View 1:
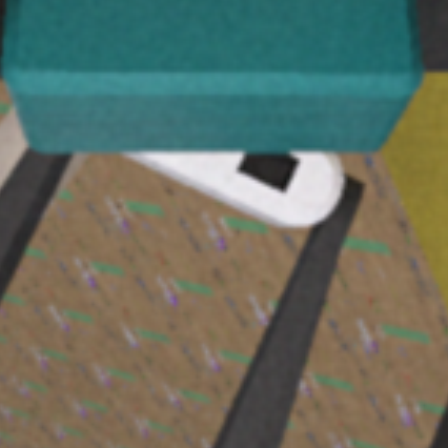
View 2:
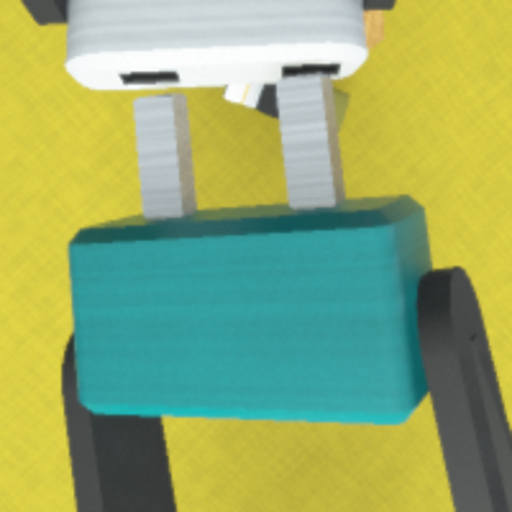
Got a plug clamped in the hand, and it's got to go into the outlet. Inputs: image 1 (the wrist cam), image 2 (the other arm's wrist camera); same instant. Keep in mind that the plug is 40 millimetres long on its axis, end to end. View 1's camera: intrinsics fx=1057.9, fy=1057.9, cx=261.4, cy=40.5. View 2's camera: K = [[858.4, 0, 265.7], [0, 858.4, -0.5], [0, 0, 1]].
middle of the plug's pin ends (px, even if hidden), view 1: [203, 131]
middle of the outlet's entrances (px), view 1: [200, 133]
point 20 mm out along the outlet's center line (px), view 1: [198, 118]
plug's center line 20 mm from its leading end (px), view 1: [209, 78]
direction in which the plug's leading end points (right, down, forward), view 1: [-0.09, 0.41, 0.91]
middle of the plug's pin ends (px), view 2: [228, 86]
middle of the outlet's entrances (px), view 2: [230, 74]
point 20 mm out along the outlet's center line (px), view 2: [235, 224]
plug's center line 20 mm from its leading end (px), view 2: [244, 236]
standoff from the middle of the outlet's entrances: 1.6 mm
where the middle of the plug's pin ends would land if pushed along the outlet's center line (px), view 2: [228, 75]
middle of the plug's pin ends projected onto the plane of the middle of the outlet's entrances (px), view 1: [203, 132]

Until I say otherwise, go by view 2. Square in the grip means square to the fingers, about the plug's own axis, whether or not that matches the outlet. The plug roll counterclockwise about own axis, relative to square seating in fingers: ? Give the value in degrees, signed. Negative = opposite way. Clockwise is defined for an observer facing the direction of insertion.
1

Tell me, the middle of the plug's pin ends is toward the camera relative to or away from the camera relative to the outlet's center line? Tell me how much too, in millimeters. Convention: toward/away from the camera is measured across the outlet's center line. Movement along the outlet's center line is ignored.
away, 0.3 mm

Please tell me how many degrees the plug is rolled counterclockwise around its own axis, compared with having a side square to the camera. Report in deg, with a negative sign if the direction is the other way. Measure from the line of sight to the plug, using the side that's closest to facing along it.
27

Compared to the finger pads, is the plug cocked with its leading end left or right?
right

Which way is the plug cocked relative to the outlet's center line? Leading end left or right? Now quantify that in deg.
left, 4°

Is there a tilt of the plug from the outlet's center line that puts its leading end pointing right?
no

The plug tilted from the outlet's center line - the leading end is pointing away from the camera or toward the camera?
toward

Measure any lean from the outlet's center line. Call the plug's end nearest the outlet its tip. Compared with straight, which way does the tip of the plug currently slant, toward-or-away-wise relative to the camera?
Toward the camera

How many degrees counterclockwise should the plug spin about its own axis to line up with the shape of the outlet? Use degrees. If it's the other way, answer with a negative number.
-26

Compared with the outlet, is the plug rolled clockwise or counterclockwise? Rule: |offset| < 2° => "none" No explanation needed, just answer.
counterclockwise

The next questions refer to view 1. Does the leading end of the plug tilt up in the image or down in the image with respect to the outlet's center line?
down

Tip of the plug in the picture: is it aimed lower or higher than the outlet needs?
lower
